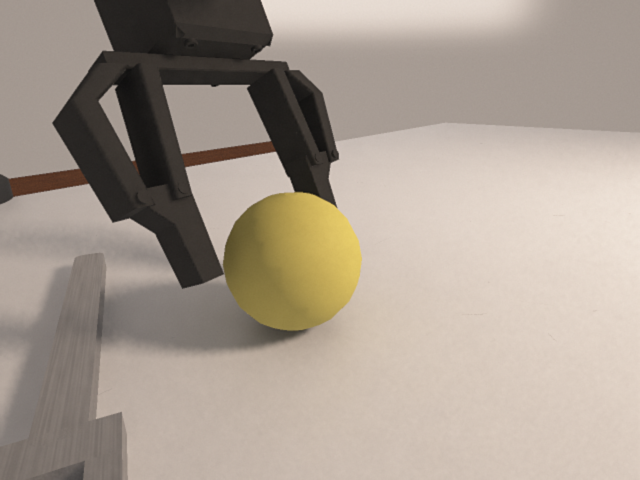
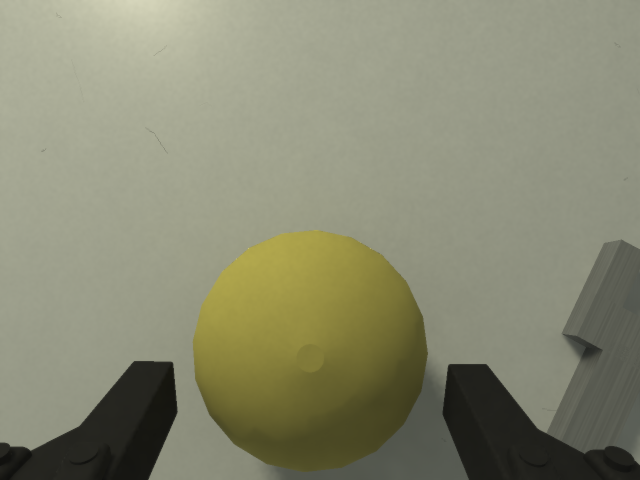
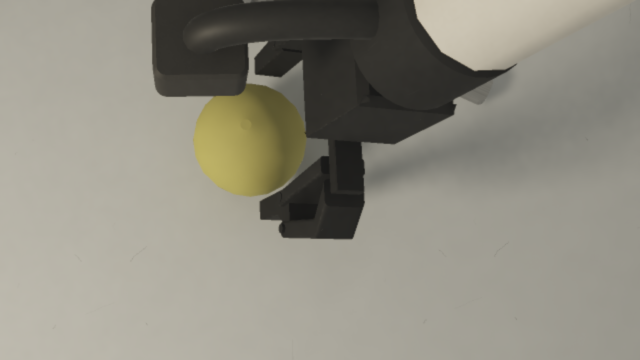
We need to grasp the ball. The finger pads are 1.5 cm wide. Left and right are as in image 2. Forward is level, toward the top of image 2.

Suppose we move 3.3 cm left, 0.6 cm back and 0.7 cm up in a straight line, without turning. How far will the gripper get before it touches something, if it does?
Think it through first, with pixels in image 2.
Path of the gripper's tip: (310, 389) to (168, 422)
Height above the table: 3.1 cm to 3.8 cm
After 0.7 cm, a finger hits the ball at (422, 373).
Answer: About 0.7 cm
